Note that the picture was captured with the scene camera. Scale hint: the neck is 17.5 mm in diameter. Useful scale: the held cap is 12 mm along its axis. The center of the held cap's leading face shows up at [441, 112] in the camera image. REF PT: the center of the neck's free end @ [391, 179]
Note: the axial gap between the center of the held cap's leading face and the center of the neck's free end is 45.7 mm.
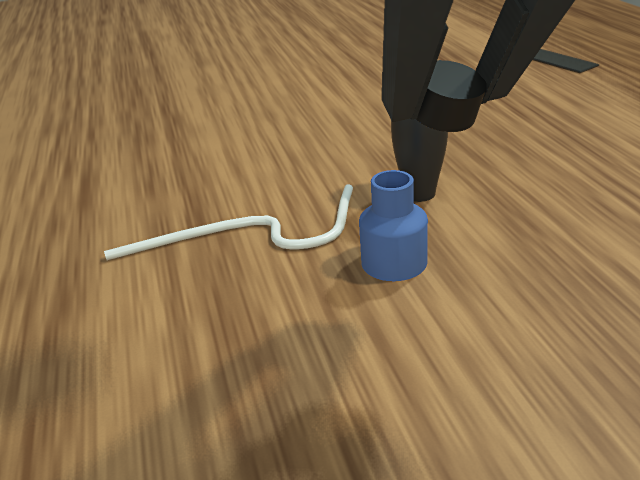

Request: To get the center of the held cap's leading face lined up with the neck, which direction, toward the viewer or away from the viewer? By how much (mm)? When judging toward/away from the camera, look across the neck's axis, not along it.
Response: Away, 40.0 mm

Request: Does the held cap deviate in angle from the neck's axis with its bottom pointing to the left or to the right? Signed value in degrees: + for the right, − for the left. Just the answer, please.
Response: -13

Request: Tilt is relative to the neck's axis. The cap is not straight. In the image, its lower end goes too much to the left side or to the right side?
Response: left

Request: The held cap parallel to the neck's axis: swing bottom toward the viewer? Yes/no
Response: Yes

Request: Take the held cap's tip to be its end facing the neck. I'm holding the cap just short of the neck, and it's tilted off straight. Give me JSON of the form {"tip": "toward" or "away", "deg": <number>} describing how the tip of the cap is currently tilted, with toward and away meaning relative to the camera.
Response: {"tip": "away", "deg": 11}

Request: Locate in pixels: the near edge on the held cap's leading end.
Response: [441, 131]

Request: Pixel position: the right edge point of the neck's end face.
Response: [413, 179]

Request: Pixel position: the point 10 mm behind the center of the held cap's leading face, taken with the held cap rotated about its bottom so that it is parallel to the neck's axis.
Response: [442, 82]

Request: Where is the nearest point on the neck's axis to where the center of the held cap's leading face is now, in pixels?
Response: [389, 71]
